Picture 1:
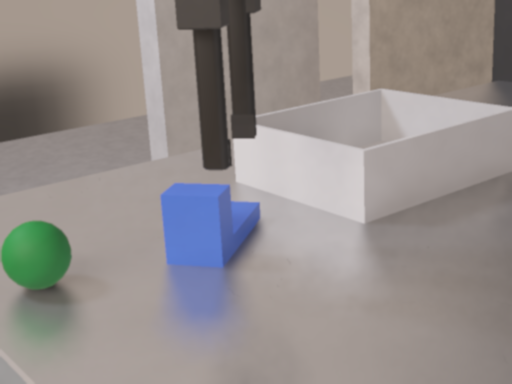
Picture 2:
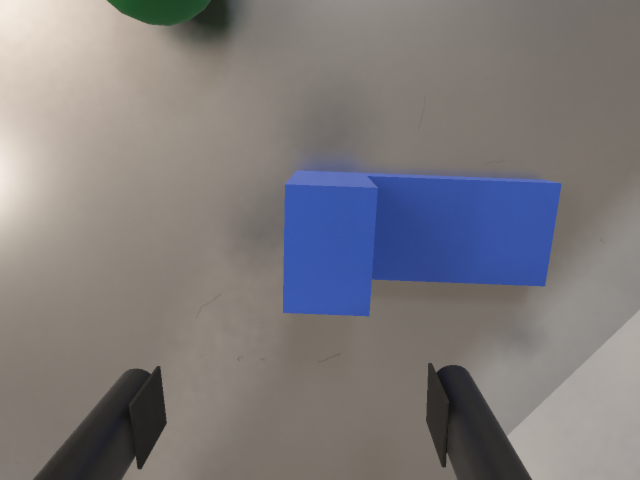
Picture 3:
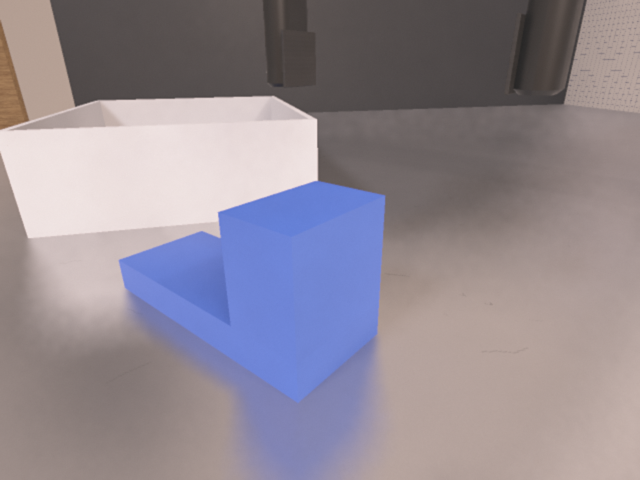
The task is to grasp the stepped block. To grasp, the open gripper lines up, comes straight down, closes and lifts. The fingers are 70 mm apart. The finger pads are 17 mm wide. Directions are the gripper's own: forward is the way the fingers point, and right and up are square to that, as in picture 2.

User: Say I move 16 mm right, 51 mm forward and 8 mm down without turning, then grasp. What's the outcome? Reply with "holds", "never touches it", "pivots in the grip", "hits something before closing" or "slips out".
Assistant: never touches it

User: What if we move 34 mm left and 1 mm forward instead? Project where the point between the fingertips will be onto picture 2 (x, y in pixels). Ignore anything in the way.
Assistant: [169, 393]

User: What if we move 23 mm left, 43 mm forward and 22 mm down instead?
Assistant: [242, 381]
